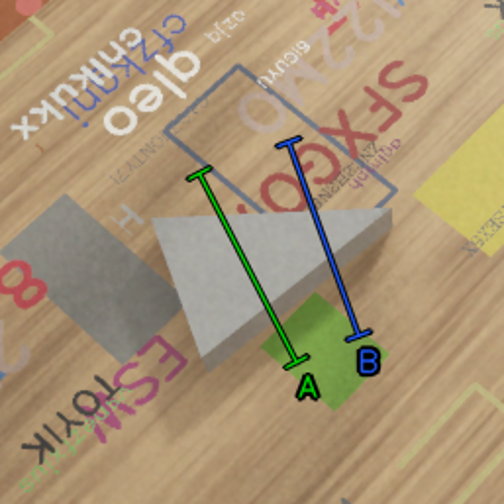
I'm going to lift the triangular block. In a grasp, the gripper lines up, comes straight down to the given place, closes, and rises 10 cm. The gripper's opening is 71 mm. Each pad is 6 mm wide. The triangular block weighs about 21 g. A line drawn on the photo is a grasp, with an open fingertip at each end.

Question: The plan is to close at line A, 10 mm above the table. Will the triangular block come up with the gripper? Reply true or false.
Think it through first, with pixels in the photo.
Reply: Open fingertips: [199, 173] and [296, 362]
Way in: clear.
The fingers overlap it by 3 mm from their tips.
Width at the pads: 35 mm
Once gripped, the pads press on it about 20° from head-on.
Weight: about 21 g
Center of mass: [251, 269], 1 mm horizontally from the middle of where it's gripped
The pads can hold that.
Answer: true
